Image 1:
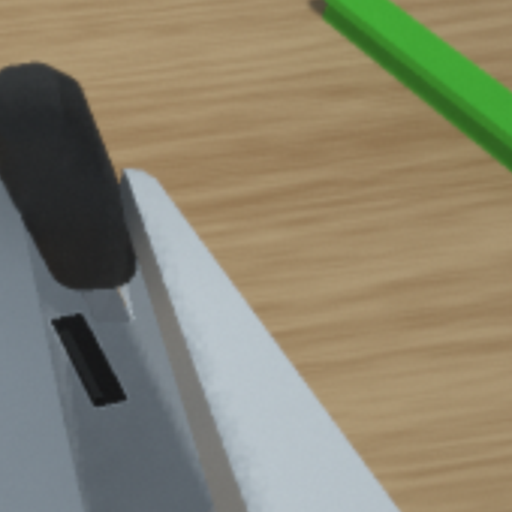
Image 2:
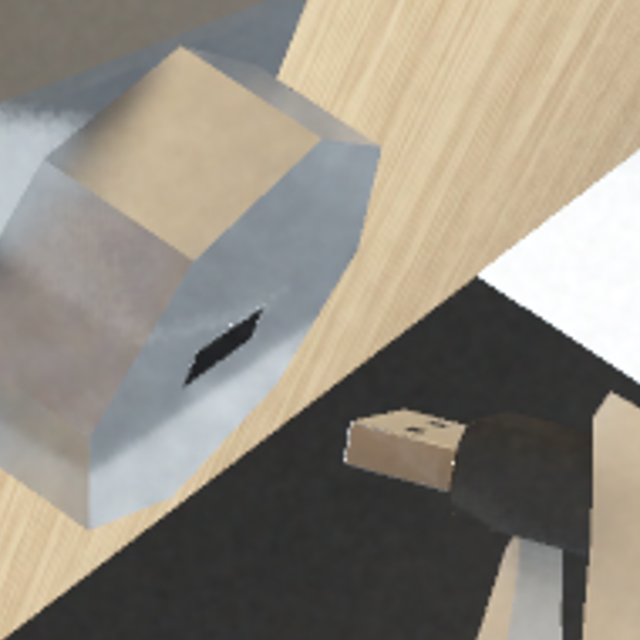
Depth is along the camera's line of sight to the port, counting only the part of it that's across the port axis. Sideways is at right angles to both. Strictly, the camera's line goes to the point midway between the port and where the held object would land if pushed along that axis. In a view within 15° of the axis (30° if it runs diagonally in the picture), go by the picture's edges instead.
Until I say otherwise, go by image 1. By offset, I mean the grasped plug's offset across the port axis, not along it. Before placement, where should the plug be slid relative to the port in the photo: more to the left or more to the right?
It should be slid more to the right.

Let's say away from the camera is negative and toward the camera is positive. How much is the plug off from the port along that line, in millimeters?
-1 mm

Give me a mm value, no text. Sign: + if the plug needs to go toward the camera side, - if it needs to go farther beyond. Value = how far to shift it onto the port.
1

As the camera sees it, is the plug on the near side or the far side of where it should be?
the far side

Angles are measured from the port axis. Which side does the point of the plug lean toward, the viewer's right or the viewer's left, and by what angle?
The viewer's right, 16°

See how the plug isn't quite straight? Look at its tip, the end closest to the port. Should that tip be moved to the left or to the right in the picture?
Left

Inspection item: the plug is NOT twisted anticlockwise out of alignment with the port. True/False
True

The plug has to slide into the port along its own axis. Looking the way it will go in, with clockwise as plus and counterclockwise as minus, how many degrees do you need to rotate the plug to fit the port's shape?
-20°

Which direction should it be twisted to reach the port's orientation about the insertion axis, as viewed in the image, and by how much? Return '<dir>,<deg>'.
counterclockwise,20

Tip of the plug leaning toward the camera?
No

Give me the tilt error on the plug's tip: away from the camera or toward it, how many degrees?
Away from the camera, 17°
